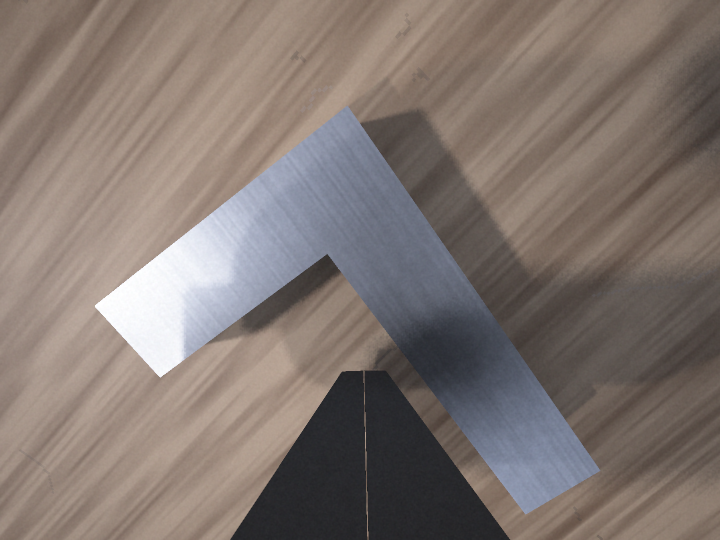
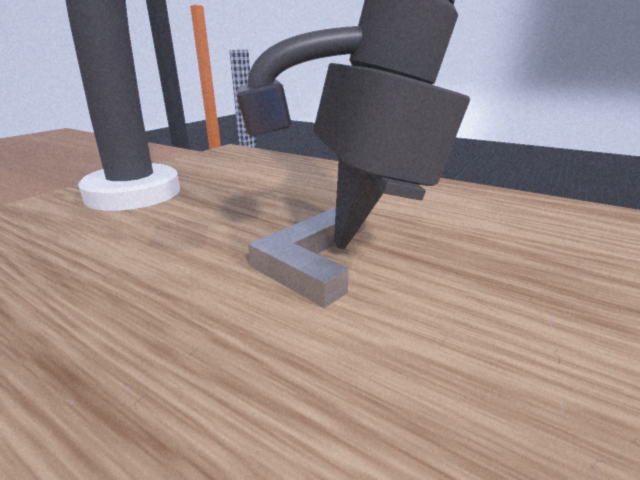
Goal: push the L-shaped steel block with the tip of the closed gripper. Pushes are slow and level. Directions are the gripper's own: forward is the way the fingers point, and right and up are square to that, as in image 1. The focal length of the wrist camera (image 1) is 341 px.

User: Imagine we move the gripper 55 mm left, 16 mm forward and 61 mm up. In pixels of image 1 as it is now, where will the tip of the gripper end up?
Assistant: (110, 118)

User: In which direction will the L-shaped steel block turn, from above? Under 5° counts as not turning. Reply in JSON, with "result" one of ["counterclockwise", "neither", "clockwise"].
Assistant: {"result": "clockwise"}

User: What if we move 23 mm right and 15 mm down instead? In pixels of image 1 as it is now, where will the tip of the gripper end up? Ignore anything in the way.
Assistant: (448, 416)
